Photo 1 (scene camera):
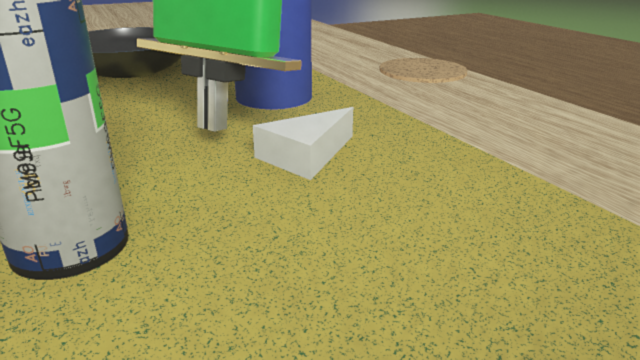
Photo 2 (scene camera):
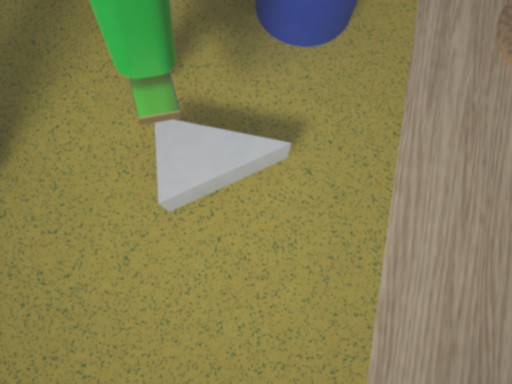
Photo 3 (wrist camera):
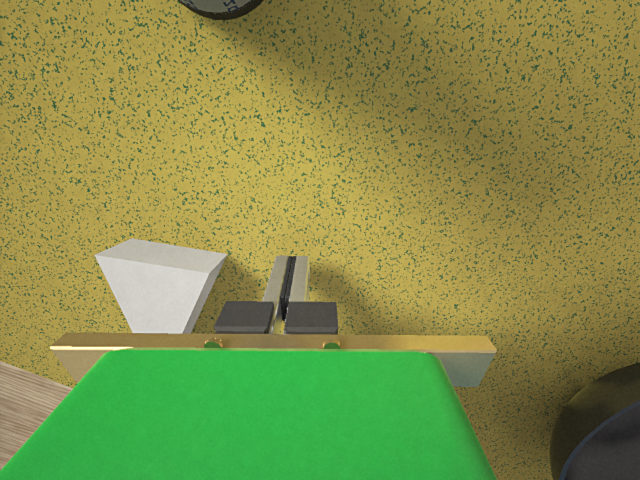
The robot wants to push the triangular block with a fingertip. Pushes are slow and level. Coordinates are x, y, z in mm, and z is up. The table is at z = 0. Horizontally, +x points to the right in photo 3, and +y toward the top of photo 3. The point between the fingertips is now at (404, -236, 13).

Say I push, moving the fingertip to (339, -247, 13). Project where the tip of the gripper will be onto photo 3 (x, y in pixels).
(169, 287)

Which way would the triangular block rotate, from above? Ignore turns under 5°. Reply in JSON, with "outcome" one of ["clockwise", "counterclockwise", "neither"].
{"outcome": "counterclockwise"}

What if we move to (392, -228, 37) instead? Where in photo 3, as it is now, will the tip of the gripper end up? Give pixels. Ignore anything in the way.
(257, 274)
